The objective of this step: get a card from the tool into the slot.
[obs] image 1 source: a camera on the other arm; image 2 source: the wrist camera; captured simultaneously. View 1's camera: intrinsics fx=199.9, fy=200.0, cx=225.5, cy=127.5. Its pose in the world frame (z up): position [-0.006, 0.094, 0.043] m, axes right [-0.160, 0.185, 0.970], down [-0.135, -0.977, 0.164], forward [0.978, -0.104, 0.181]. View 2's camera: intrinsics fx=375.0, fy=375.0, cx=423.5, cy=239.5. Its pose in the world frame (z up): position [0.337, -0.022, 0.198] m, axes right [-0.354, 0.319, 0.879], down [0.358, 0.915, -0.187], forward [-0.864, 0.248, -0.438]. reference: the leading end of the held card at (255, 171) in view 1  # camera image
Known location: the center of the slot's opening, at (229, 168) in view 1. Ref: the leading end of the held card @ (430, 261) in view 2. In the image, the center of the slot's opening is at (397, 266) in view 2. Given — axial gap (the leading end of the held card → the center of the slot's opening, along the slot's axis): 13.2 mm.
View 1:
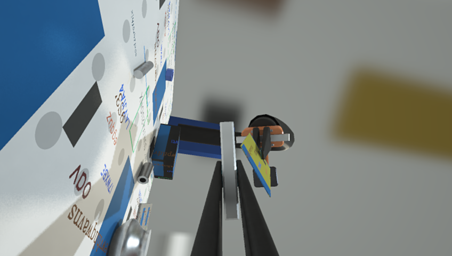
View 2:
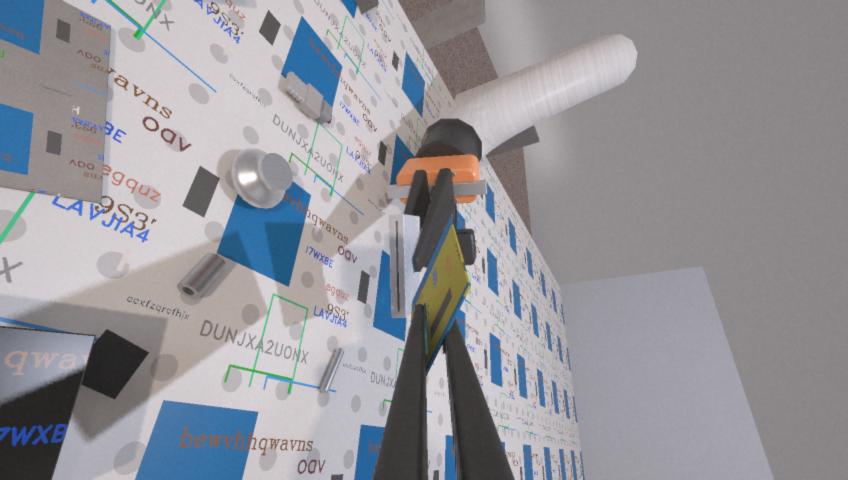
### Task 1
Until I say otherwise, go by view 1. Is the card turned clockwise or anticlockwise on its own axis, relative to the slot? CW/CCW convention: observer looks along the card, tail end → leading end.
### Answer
clockwise
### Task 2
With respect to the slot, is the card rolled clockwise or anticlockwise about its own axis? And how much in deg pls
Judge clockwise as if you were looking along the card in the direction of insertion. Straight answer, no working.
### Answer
clockwise, 25.7 deg
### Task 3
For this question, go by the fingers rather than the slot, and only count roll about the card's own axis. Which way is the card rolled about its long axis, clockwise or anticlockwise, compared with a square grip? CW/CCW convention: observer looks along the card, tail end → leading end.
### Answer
clockwise
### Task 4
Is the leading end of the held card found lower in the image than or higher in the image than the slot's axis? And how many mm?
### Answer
lower, 3 mm
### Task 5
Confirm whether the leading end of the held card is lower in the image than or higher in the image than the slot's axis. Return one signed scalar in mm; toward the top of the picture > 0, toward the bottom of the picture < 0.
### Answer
-3
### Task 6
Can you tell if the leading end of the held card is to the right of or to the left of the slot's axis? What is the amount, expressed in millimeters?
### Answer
right, 24 mm
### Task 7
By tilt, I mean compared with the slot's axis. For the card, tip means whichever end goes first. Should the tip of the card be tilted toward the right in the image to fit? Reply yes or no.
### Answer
yes
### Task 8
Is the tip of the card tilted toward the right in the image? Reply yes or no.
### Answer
no
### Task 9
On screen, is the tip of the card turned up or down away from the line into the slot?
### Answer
down
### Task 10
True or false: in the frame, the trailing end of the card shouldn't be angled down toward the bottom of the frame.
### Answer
False
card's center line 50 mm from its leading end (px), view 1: (258, 157)
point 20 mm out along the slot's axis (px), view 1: (229, 168)
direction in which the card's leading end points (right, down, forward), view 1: [-0.21, 0.11, -0.97]
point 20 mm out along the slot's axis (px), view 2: (386, 269)
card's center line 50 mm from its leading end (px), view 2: (433, 303)
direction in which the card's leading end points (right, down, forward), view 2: [0.00, -0.31, 0.95]
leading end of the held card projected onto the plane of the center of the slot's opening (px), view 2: (435, 259)
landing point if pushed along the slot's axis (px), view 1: (257, 171)
